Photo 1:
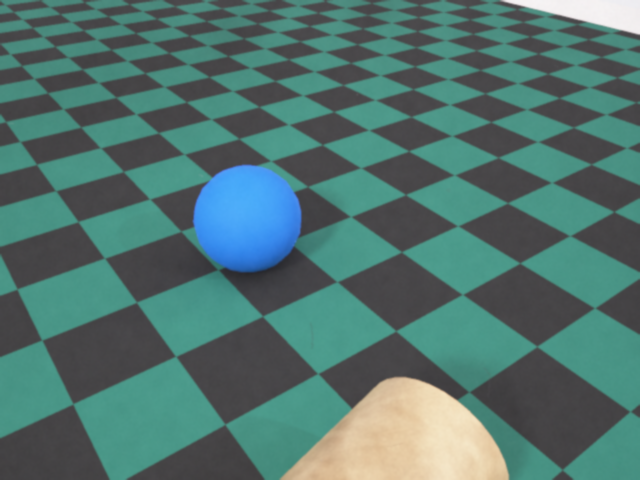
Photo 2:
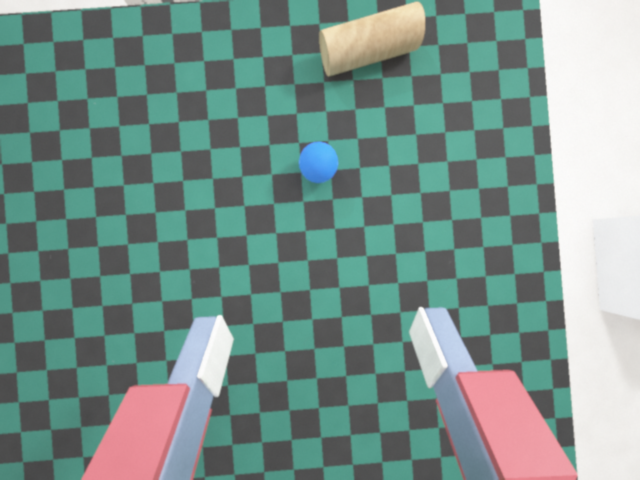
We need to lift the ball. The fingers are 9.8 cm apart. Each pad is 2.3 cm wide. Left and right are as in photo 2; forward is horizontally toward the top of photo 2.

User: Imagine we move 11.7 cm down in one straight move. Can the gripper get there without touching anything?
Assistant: No

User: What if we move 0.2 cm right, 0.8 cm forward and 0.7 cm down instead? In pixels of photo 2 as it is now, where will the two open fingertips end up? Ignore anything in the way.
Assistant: (235, 308) and (411, 301)

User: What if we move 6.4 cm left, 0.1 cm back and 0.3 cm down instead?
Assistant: (110, 327) and (293, 320)
